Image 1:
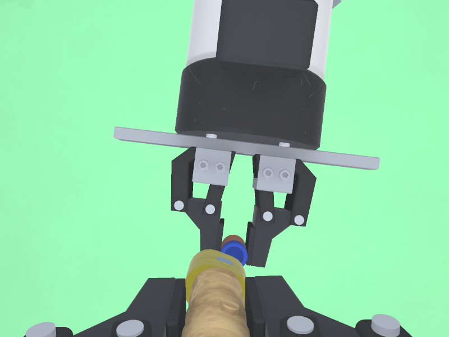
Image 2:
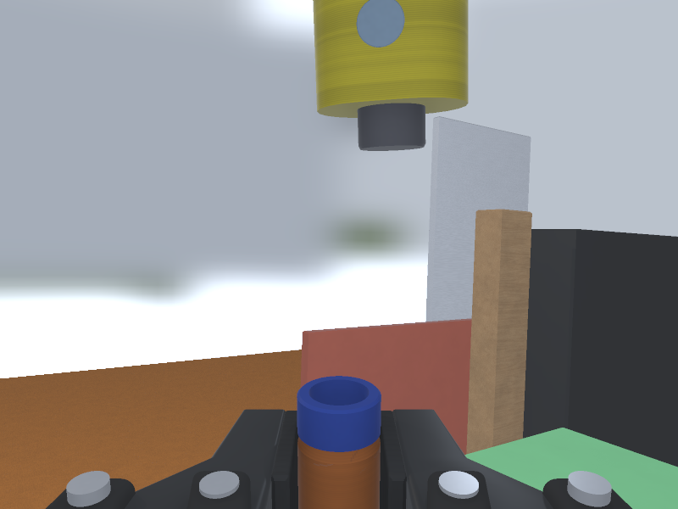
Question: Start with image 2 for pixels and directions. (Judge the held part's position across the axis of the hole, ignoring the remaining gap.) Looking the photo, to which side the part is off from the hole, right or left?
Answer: Right

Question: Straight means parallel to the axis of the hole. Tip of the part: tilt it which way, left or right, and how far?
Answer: 2° to the left

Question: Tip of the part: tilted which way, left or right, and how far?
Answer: 2° to the right

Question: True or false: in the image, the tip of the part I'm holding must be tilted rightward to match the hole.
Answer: False

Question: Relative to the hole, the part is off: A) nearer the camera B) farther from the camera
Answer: A

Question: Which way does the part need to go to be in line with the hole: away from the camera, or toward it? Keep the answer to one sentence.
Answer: It needs to go away from the camera.

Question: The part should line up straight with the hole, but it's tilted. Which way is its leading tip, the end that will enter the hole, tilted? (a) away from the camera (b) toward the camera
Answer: b
